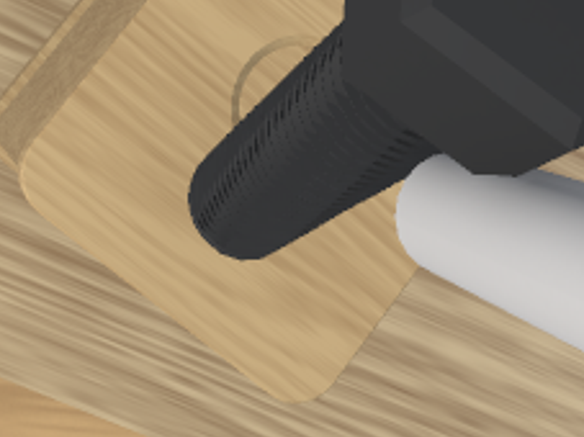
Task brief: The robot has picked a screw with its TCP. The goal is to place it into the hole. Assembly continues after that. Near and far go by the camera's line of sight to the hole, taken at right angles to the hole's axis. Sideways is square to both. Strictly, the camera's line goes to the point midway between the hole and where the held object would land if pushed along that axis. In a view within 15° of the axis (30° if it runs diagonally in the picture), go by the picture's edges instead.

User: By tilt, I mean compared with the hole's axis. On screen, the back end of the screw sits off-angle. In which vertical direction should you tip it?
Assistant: Down
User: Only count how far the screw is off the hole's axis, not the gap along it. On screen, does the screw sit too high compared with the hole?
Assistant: No
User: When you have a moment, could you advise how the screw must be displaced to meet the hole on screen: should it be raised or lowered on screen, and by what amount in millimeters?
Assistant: Raised, 18.5 mm
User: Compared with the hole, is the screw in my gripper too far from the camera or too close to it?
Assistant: It's too close to the camera.
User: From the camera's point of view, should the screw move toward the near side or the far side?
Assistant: Toward the far side.
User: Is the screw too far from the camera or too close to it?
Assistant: Too close to the camera, by 6.7 mm.
